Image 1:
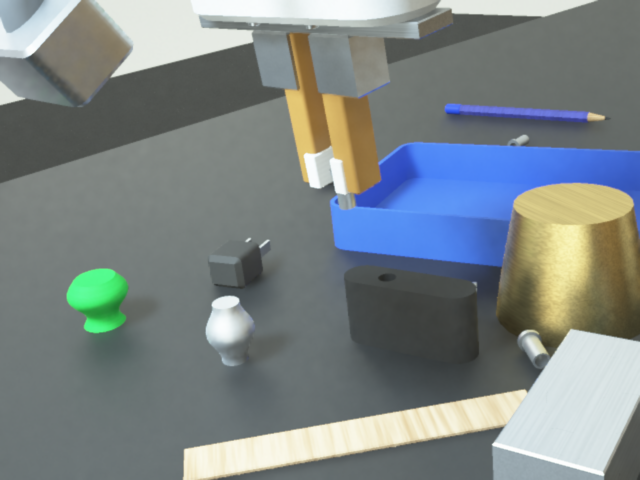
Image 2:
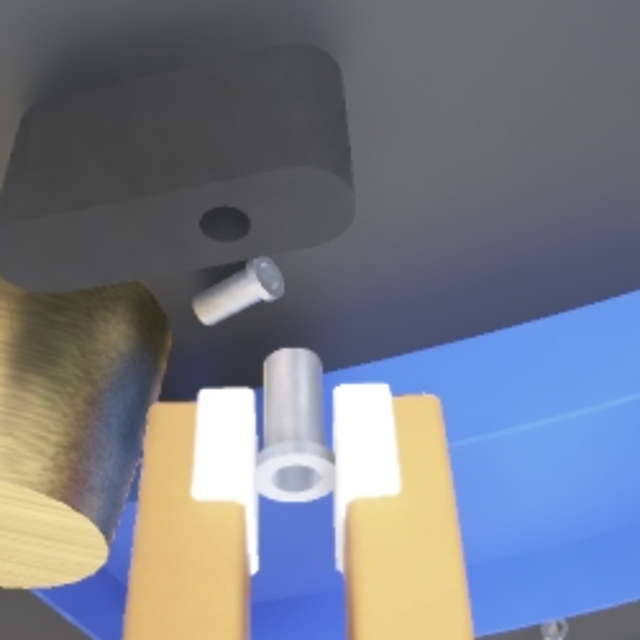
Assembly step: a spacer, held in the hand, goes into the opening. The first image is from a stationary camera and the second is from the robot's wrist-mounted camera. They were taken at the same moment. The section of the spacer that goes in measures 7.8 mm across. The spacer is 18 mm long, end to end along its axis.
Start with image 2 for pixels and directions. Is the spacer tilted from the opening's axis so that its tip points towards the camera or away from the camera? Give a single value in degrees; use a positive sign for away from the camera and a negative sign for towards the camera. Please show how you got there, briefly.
Tip at [292, 366]
10 mm back along its center line: [294, 425]
If it were straight, that would be at [293, 429]
The difference has a component of 3.4 px towards the camera
At about 4.22 px/mm, that's 3.4 / 4.22 = 0.8 mm
Its rear end leans asin(0.8 / 10) = 5° that way, so its tip points away from the camera
=> 5
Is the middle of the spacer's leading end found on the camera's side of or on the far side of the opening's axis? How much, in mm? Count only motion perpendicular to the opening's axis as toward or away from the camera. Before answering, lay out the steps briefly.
Image 2: tip at [292, 366], opening at [225, 224]
Image 1: tip at [347, 206], opening at [387, 277]
Let g be the gap along the axis, d the offset away from image 2's camera, and s the offset to the right in image 2
s ≈ 10.0 mm
In image 2 it looks 18.8 mm out along the axis: 0.72 g + 0.7 d - 0.03 s = 18.8
In image 1 it looks -14.7 mm across the axis (right is positive): 0.72 d - 0.69 s = -14.7
Solving: g = 37.1 mm, d = -10.8 mm
=> Camera's side, 10.8 mm
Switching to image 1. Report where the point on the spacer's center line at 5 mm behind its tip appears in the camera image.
[346, 196]
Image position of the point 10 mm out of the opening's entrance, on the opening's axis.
[385, 257]
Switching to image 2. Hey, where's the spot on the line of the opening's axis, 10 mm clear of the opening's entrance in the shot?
[223, 269]
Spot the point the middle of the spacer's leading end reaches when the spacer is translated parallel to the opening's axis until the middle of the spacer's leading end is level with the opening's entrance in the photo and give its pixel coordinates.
[287, 177]
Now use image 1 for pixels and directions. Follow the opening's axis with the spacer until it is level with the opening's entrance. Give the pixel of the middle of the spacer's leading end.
[355, 280]
